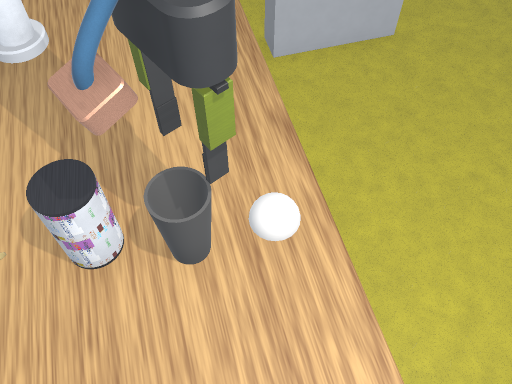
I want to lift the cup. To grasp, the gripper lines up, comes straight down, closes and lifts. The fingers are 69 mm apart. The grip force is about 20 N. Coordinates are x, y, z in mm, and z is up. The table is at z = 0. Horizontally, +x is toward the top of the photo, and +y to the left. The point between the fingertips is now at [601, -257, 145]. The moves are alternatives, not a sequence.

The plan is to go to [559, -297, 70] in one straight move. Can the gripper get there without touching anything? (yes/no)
no

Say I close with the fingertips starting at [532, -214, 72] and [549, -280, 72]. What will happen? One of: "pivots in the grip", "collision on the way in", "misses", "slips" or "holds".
slips
